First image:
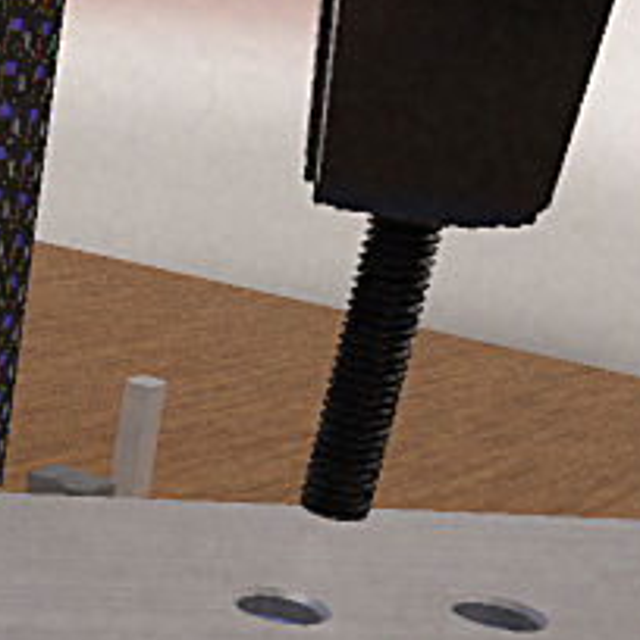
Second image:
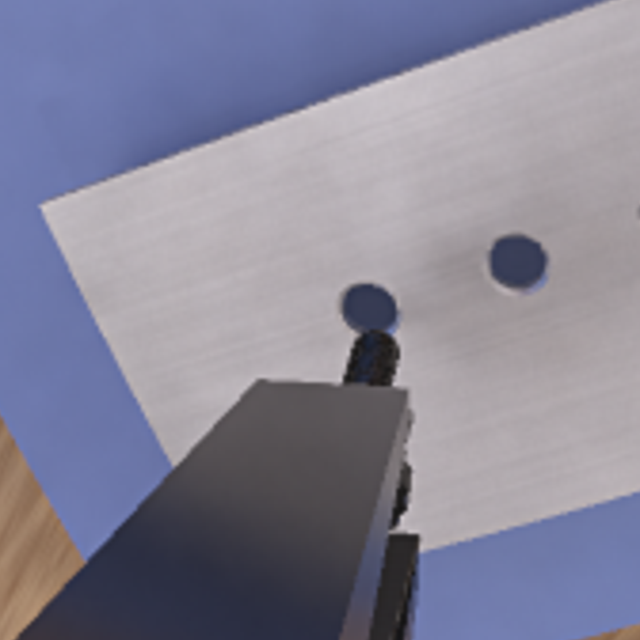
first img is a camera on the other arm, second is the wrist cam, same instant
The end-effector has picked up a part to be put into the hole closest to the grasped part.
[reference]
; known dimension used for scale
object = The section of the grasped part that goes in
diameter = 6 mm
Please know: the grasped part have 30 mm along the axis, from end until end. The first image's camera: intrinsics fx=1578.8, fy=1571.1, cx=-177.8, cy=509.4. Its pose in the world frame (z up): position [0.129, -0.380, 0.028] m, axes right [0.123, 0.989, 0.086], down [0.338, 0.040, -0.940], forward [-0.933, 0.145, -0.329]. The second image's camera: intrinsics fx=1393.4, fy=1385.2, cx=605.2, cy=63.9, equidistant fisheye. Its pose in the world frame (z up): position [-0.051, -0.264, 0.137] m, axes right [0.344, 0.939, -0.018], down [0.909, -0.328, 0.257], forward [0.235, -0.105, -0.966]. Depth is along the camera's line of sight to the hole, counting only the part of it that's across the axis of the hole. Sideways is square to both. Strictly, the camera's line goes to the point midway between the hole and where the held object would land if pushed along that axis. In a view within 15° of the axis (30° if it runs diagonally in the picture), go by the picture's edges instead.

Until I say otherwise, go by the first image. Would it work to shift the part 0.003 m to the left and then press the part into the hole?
Not yet. Swing the part's rear end 2° to the left and 3° further from the camera, pivoting on its tip. Then make that move, and push it straight in.
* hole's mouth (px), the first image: [280, 605]
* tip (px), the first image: [333, 509]
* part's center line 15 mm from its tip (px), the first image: [376, 340]
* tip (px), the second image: [376, 349]
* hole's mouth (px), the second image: [368, 312]
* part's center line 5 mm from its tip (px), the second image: [371, 370]
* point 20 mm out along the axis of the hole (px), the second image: [338, 385]
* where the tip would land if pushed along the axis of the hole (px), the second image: [389, 316]
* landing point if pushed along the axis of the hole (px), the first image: [312, 612]
